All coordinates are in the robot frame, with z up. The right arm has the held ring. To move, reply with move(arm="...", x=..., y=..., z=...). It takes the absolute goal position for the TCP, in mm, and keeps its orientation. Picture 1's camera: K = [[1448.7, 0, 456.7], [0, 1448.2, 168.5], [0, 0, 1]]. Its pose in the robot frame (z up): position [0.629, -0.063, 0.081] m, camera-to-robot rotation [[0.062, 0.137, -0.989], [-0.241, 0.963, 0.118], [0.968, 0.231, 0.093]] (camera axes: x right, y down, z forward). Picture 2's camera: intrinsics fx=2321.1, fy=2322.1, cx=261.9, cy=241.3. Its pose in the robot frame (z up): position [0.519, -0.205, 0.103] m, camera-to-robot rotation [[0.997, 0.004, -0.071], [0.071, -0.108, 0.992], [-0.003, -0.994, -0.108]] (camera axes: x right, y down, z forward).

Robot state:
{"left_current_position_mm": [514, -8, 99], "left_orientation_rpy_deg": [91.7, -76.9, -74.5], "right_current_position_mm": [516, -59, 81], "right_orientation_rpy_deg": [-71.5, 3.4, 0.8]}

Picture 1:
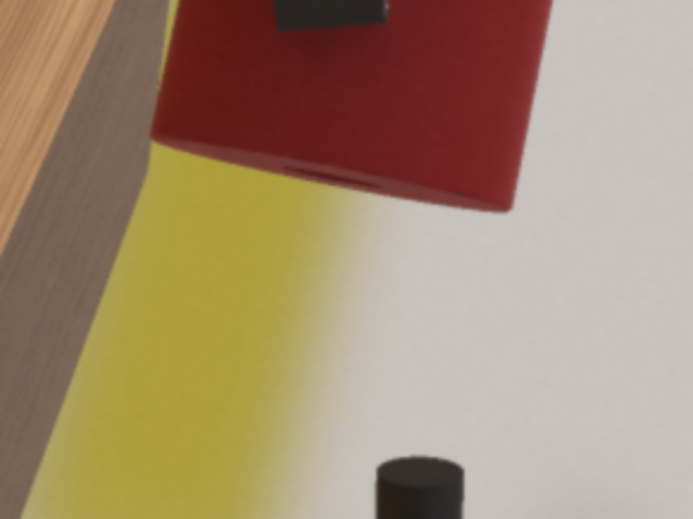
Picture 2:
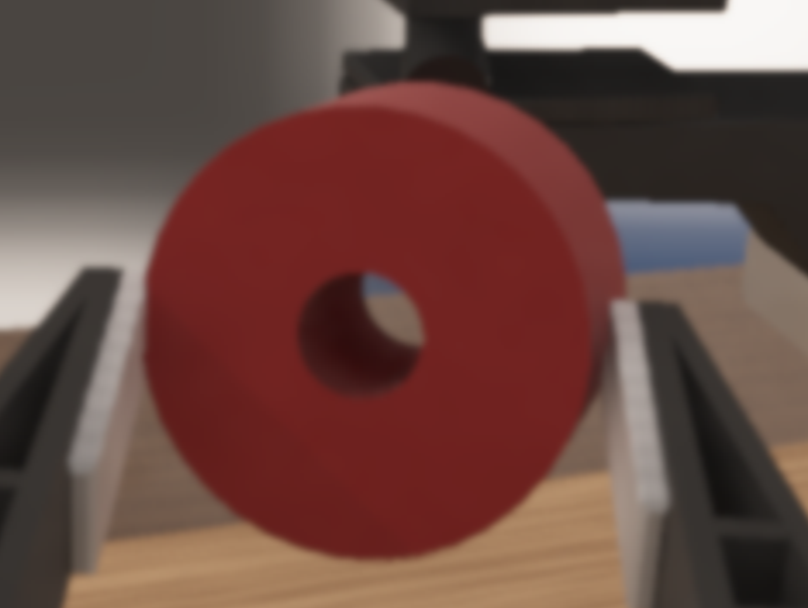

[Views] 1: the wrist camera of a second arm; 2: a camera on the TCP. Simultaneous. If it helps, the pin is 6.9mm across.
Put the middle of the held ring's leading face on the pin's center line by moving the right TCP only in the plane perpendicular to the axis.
move(arm="right", x=518, y=-61, z=88)
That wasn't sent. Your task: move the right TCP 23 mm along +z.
move(arm="right", x=516, y=-59, z=104)
